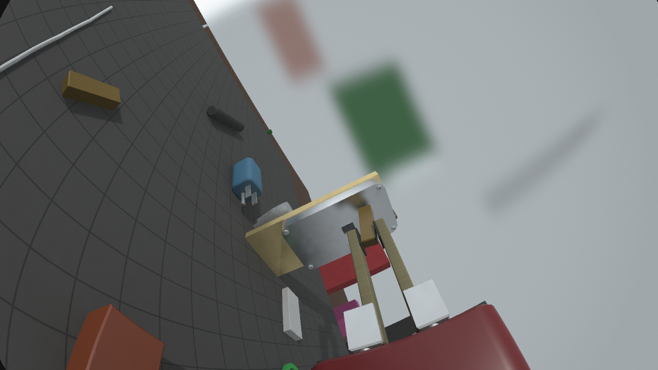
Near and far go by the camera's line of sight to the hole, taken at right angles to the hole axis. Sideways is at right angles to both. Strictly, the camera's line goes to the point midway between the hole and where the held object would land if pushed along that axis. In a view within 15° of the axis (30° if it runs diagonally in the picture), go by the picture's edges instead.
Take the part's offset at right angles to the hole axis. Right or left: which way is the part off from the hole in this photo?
It's off to the right.
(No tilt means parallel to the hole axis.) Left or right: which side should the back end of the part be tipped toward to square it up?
Right
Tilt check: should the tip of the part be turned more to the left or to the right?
left
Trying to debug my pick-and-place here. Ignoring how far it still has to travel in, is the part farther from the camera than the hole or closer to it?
Closer
